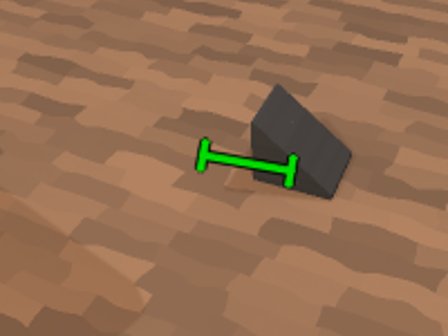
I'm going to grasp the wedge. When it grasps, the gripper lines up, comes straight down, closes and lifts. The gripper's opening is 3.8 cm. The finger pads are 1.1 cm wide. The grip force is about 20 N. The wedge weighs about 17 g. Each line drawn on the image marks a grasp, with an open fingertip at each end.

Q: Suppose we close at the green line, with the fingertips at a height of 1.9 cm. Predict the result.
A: The fingers miss it, and close on air.
